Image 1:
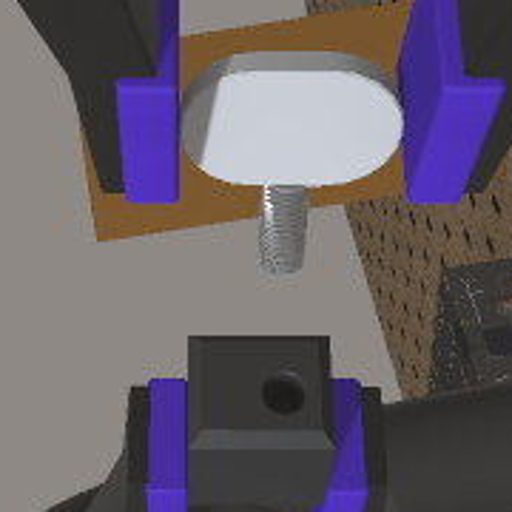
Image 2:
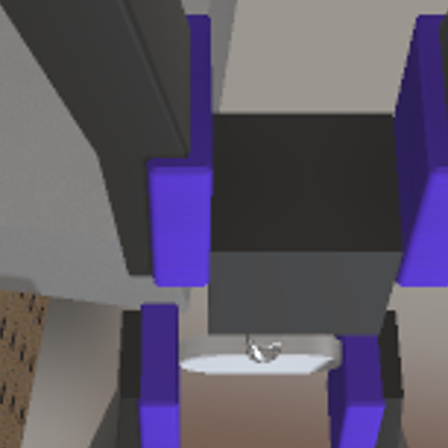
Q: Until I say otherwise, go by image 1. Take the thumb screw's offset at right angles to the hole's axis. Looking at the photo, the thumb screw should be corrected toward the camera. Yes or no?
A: Yes
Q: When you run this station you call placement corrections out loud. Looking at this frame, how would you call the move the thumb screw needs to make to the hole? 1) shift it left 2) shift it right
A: 2
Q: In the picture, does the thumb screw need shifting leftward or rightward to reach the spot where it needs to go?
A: It needs shifting rightward.
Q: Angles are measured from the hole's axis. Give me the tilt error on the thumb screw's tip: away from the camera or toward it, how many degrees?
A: Toward the camera, 13°
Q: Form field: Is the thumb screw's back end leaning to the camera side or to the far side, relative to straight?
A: The back end leans 13° to the far side.
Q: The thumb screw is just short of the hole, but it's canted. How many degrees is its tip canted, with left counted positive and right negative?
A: -2°
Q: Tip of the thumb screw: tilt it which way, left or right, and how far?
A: 2° to the left
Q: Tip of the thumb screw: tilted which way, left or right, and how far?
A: 2° to the right
